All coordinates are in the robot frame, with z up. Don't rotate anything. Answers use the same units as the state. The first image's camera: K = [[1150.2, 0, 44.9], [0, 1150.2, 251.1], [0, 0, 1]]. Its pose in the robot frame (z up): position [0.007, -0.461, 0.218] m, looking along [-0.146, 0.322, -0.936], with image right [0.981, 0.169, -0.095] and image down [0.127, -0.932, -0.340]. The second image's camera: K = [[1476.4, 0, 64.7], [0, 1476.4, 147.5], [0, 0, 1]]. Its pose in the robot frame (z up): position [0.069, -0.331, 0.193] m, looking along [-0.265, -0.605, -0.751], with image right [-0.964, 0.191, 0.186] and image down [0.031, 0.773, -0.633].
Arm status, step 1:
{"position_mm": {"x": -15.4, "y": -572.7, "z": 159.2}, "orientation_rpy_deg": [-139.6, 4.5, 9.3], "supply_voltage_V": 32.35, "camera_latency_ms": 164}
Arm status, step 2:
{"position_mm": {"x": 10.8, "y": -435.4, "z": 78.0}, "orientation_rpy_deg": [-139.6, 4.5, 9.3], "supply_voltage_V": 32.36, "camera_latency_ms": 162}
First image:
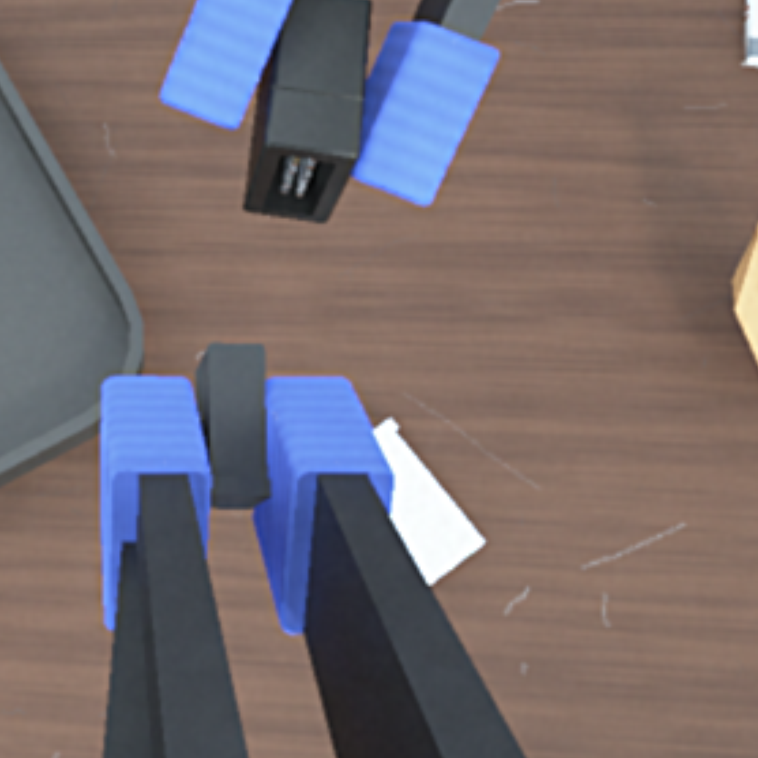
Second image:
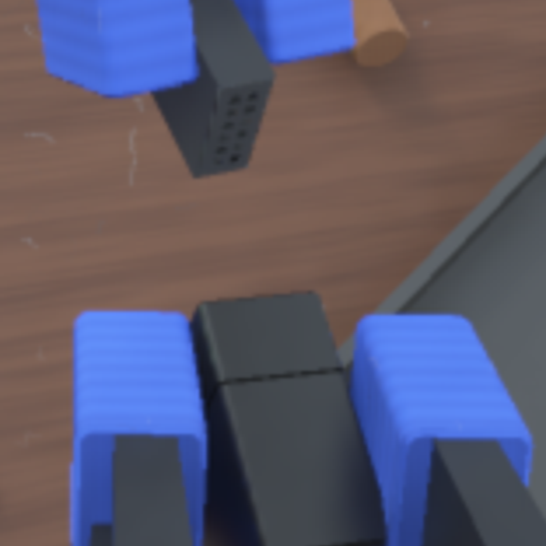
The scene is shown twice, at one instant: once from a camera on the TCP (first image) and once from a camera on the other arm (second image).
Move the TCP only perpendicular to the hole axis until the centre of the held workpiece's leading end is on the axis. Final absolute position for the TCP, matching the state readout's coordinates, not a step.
{"x": 17.0, "y": -435.5, "z": 77.1}
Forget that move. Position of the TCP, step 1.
{"x": -15.4, "y": -572.7, "z": 159.2}
